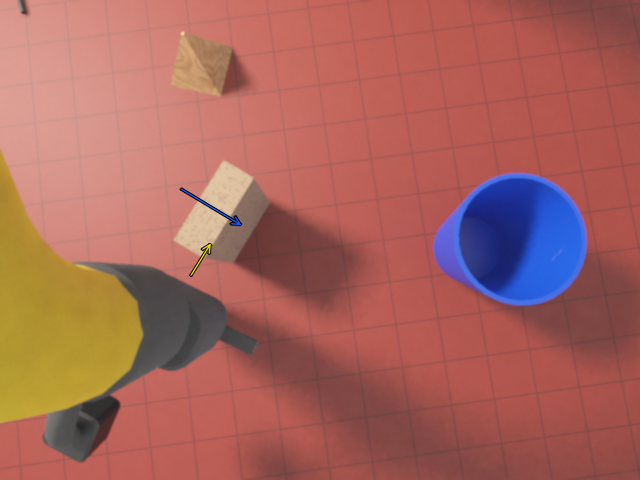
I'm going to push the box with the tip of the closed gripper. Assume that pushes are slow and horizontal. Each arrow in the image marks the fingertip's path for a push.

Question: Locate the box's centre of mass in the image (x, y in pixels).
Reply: [229, 218]
